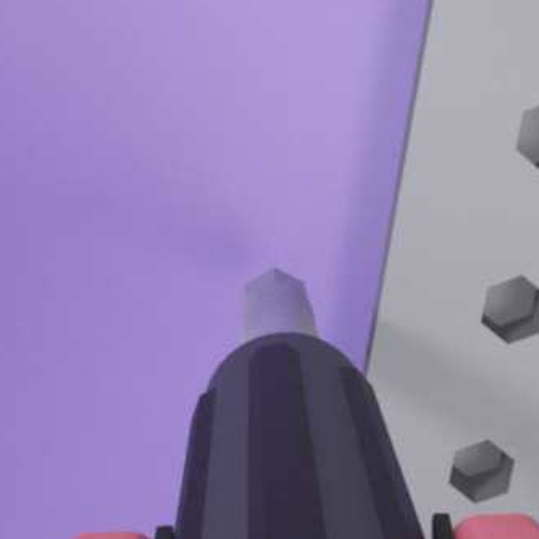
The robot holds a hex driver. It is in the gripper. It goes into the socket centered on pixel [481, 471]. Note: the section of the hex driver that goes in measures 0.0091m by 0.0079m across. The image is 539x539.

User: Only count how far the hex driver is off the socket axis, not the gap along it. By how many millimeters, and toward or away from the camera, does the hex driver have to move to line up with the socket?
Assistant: 29.0 mm away from the camera.
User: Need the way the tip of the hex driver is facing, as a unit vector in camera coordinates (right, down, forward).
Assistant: [-0.05, -0.25, 0.97]
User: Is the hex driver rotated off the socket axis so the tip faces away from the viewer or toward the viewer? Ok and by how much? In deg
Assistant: 1° toward
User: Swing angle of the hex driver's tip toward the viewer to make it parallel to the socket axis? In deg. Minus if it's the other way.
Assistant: -1
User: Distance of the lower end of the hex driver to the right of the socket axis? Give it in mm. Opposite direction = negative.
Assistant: -26.4
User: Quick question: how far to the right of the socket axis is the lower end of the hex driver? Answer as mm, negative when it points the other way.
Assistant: -26.4
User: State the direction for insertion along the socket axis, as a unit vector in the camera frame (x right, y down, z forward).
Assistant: [0.03, -0.25, 0.97]
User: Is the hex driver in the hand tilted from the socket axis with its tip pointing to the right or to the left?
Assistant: Left
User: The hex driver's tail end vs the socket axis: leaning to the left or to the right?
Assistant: Right
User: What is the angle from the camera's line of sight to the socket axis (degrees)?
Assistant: 22
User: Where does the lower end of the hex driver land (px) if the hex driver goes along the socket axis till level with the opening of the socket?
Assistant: (278, 289)
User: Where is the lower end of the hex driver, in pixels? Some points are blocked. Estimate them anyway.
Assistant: (275, 299)
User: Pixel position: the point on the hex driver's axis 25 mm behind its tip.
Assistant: (280, 347)
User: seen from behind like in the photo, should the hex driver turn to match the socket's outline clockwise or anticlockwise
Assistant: clockwise
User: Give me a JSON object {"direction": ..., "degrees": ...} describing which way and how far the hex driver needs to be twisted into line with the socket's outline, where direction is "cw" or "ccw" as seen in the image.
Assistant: {"direction": "cw", "degrees": 11}
